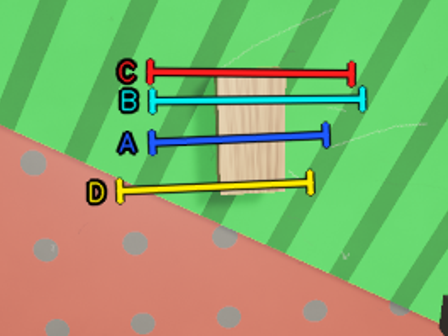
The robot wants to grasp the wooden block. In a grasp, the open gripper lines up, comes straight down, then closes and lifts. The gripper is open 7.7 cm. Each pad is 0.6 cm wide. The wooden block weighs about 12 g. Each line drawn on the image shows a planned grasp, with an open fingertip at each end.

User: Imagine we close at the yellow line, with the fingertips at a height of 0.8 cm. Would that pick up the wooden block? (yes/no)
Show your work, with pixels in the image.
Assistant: Open fingertips: (119, 191) and (310, 182)
Way in: clear.
The fingers overlap it by 0.9 cm from their tips.
They meet a corner or a slope.
That's too steep for friction to hold.
Answer: no
